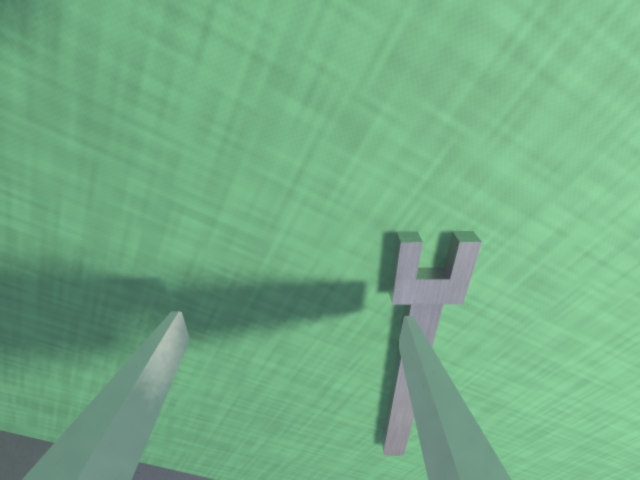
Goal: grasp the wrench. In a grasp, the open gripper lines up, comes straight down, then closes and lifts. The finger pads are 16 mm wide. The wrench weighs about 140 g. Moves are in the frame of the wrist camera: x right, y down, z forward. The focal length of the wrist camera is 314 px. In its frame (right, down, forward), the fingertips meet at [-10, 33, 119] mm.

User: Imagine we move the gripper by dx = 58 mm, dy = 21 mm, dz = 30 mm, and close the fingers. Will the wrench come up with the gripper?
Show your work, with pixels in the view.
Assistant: Open fingertips: [334, 352] and [506, 355]
Their height above the table: 5 mm
Way in: clear.
The fingers overlap it by 3 mm from their tips.
Width at the pads: 12 mm
Once gripped, the pads press on it head-on.
Weight: about 140 g
Center of mass: [411, 361], 7 mm horizontally from the middle of where it's gripped
The pads can hold that.
Answer: Yes.

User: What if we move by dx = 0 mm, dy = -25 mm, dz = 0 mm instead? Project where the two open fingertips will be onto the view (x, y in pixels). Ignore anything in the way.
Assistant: [185, 258] and [401, 262]

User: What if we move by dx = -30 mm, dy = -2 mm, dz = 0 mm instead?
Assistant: [107, 320] and [323, 324]

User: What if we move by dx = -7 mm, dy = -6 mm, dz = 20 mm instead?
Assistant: [187, 300] and [372, 303]

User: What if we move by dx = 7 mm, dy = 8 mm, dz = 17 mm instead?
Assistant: [218, 333] and [406, 337]

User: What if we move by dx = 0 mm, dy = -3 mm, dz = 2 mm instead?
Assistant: [187, 316] and [400, 320]
